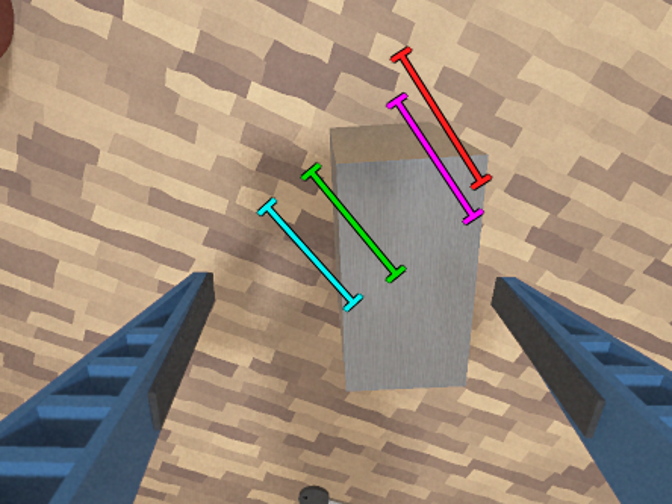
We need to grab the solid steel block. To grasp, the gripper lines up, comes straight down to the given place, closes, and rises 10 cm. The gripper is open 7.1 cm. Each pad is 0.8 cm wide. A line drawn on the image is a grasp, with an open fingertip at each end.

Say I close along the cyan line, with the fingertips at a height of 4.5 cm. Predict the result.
A finger hits the solid steel block on the way in.
